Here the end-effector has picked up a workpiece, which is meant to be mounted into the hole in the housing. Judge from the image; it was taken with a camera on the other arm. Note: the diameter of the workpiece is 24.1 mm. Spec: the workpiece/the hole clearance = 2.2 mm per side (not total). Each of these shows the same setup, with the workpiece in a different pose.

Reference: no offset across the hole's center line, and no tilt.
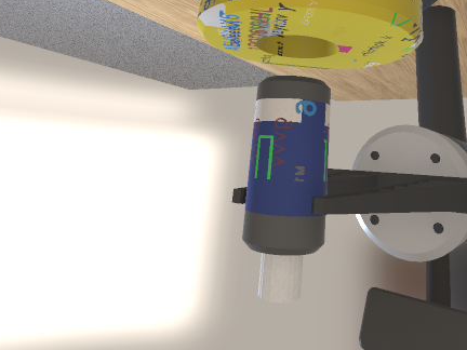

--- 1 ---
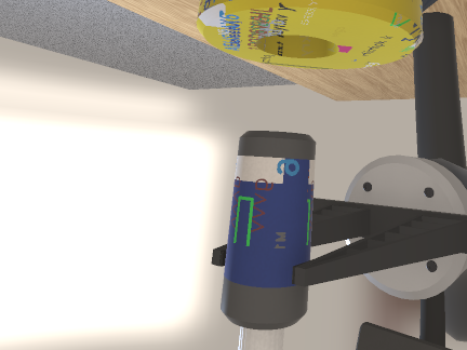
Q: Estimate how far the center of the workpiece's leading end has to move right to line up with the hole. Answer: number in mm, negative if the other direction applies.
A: 4
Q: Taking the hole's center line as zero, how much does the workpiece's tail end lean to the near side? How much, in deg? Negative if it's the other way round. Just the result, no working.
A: 0
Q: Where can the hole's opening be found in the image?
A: [297, 47]
